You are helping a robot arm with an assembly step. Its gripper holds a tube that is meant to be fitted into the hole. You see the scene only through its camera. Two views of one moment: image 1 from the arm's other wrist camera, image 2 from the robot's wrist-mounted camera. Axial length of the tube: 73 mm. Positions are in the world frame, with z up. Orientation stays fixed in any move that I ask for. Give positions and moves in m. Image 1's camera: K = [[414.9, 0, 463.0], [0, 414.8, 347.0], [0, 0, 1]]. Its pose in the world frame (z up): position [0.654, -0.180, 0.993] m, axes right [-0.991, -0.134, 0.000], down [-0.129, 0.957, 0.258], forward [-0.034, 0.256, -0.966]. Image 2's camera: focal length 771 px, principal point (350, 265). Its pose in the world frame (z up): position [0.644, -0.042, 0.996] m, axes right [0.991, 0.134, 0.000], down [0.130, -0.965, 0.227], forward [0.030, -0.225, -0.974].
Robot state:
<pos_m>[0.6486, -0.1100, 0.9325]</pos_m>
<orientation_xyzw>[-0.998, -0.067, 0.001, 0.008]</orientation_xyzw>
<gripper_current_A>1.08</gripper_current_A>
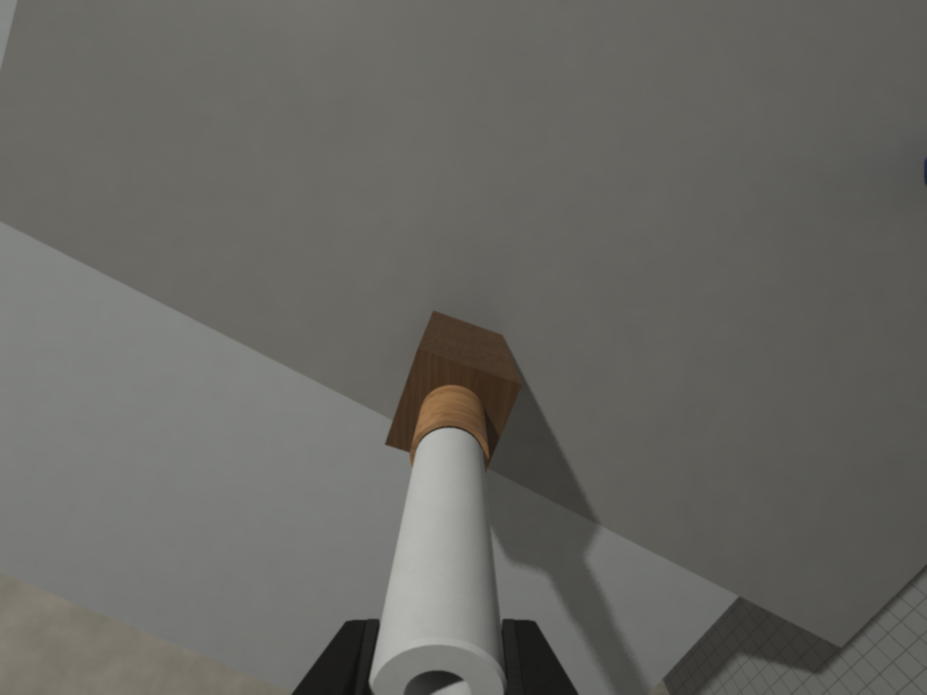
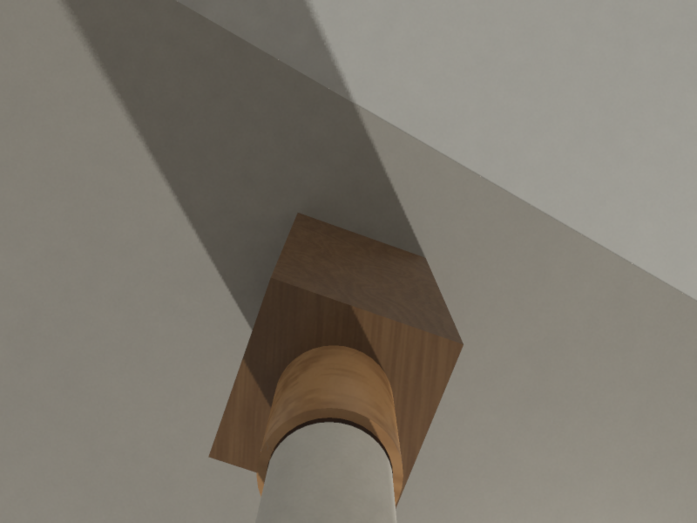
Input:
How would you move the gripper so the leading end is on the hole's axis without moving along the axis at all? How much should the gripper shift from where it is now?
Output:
[0.0000, 0.0001, 0.0000]
